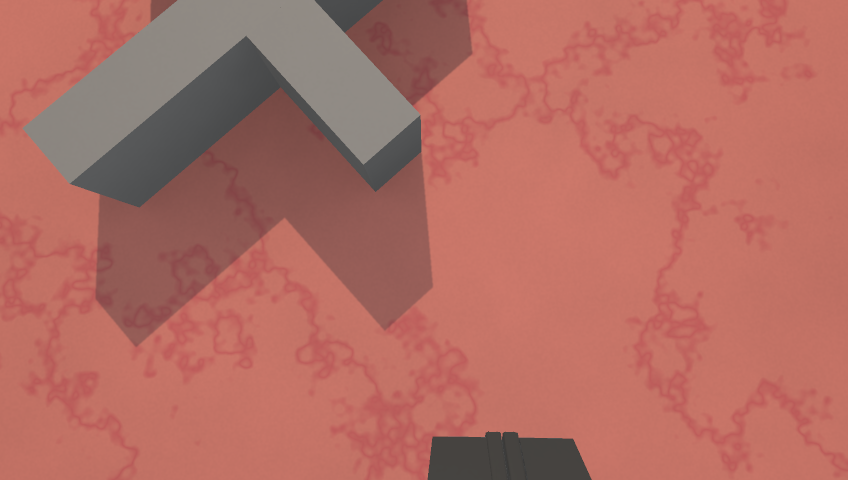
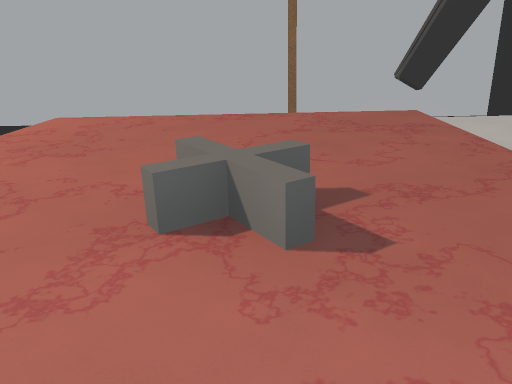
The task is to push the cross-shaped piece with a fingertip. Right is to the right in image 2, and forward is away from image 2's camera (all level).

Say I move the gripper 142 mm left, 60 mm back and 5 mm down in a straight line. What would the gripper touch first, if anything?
Nothing
